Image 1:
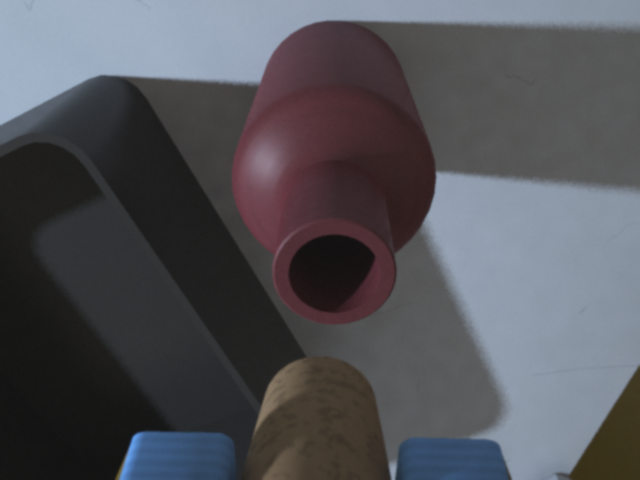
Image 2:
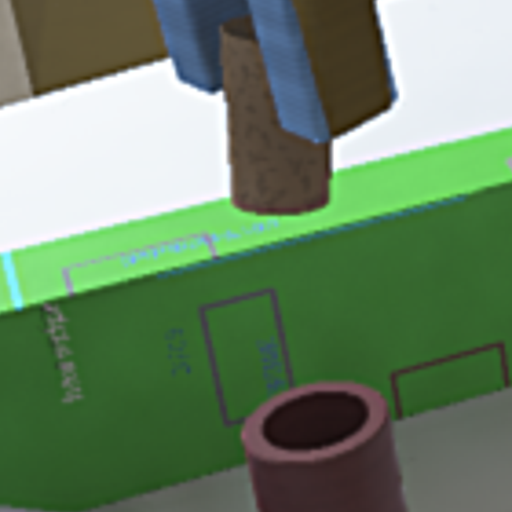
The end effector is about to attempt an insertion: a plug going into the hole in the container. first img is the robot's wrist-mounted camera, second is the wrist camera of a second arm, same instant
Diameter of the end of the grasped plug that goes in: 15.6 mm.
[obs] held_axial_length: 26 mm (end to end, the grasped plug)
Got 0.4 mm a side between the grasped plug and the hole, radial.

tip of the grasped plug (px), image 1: (320, 407)
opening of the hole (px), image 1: (334, 274)
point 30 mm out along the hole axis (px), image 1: (335, 387)
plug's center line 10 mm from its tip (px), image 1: (318, 453)
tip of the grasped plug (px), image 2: (280, 199)
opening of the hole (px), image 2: (315, 420)
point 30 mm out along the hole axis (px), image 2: (282, 250)
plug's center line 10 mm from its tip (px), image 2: (280, 135)
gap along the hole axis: 3.67 cm
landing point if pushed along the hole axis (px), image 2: (321, 408)
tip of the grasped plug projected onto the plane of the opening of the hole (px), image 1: (323, 262)
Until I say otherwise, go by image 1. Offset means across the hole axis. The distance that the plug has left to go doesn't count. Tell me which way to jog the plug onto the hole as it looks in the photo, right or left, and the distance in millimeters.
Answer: Right, 2.0 millimeters
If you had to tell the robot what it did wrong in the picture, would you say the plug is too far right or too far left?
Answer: I'd say it's too far left.
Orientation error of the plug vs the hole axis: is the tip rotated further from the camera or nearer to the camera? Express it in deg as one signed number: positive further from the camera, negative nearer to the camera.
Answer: 12
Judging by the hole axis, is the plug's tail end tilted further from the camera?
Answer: no
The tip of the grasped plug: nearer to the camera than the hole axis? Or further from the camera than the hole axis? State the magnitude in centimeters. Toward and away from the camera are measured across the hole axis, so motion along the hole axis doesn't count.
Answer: nearer, 0.26 cm
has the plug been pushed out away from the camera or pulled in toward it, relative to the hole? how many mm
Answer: pulled in toward the camera, 2.6 mm
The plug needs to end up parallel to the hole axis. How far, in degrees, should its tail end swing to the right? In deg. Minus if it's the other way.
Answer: 0
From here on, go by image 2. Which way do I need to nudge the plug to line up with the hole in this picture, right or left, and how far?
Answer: Left, 1.2 mm
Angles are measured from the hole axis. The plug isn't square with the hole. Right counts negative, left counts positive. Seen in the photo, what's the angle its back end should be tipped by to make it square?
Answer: 10°
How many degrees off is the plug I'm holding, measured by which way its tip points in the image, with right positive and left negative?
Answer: -10°
